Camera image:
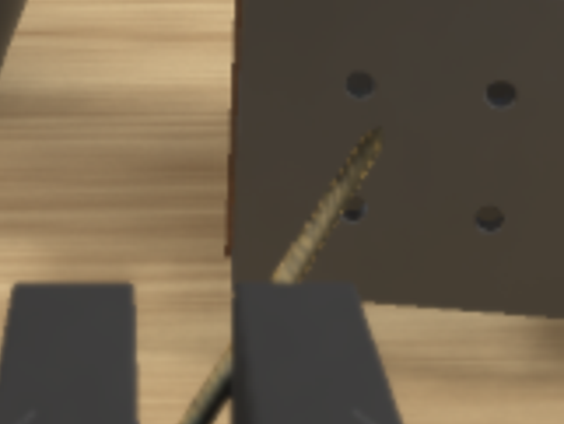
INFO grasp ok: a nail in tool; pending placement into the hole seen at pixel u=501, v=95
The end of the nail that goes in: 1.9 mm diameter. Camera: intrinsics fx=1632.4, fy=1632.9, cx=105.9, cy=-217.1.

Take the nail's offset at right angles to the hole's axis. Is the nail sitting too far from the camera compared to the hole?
No
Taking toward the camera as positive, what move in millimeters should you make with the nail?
-2.6 mm
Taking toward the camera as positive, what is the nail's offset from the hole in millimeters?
2.6 mm
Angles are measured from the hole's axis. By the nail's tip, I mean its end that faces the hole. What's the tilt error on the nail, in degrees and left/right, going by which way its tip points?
17.0° right
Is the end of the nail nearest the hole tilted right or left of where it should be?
right
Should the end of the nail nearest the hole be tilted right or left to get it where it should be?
left
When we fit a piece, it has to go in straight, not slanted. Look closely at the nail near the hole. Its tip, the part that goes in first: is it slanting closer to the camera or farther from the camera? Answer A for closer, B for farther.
B
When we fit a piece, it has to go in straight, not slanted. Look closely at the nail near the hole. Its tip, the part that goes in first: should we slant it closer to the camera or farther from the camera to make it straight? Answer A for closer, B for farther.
A
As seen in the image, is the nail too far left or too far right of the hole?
Too far left
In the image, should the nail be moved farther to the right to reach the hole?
Yes
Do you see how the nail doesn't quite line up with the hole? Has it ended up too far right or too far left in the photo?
It's ended up too far left.
